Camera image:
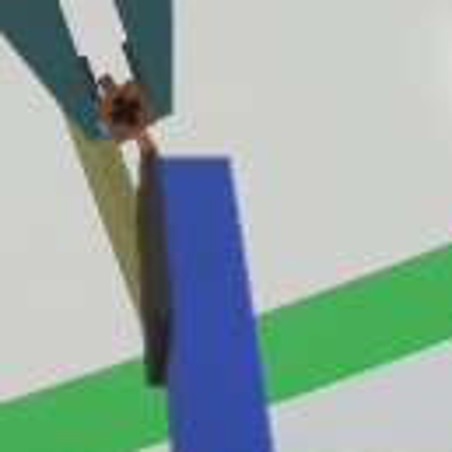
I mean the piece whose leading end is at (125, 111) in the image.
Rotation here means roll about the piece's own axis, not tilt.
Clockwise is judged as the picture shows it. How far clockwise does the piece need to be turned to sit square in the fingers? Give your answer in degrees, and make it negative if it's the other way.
+13
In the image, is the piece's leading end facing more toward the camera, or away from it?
toward
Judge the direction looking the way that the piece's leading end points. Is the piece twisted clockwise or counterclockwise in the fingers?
clockwise
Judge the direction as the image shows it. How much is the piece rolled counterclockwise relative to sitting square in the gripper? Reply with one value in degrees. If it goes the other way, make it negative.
+13
